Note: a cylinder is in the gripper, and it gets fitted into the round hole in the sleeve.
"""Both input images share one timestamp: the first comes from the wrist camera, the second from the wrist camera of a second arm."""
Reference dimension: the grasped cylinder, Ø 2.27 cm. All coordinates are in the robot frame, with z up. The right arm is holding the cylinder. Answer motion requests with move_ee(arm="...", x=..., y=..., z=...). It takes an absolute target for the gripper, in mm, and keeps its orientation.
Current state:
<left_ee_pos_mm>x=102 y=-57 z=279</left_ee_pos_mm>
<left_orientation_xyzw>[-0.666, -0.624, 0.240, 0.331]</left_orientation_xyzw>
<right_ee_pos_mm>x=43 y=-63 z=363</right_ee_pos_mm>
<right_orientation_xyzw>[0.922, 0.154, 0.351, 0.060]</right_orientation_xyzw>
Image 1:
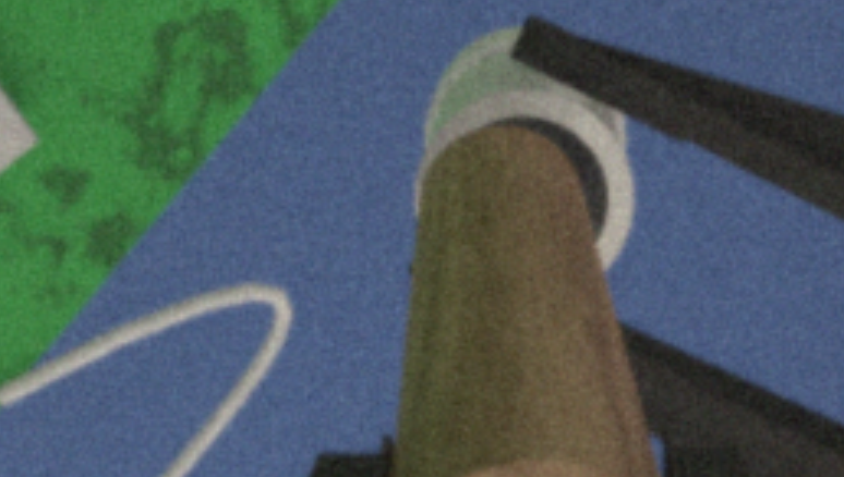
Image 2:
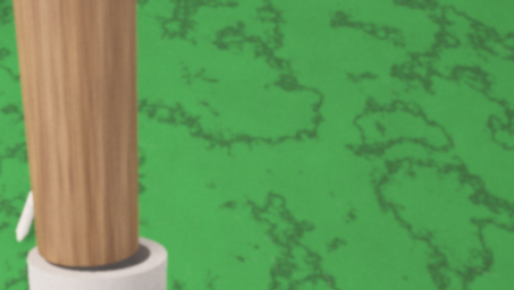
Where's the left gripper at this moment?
x=102 y=-57 z=279
